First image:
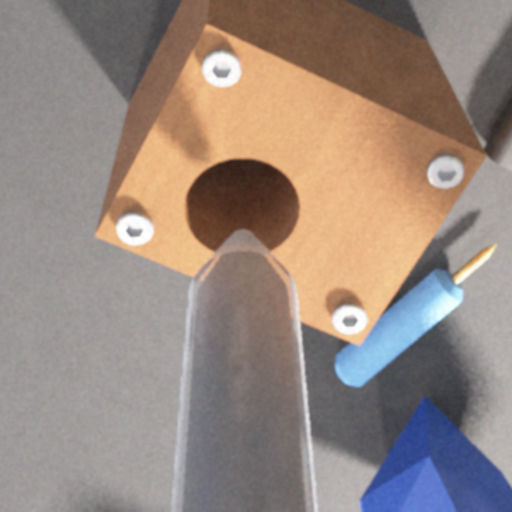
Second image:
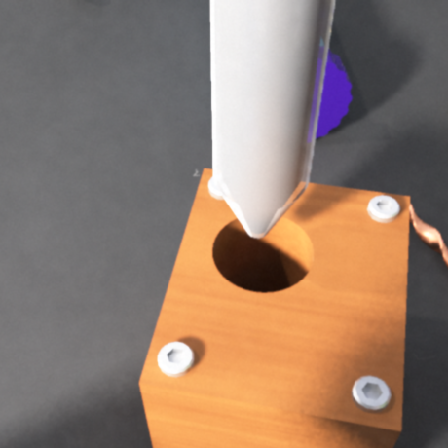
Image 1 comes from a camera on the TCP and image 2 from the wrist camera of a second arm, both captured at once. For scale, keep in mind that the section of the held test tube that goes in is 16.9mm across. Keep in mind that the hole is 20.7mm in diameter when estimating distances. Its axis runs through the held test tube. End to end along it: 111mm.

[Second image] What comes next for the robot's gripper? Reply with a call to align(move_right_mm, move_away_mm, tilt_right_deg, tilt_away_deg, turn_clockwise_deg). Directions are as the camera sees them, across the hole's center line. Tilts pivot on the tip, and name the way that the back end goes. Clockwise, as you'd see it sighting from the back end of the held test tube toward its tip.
align(1.3, 0.6, 0, 0, 0)
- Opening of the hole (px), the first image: [242, 209]
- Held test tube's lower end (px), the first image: [242, 239]
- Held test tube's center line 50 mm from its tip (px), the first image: [244, 483]
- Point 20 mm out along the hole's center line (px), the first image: [242, 279]
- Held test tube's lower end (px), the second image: [257, 229]
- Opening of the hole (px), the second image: [262, 251]
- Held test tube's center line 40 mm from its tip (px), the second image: [269, 52]
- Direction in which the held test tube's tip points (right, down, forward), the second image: [0.02, 0.61, 0.79]
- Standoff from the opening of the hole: 7.4 mm
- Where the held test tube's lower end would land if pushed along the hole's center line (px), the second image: [256, 253]
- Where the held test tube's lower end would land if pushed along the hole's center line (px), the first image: [242, 215]

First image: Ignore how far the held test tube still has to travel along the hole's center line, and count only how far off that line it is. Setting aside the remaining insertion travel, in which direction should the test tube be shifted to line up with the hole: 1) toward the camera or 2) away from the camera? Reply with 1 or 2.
1
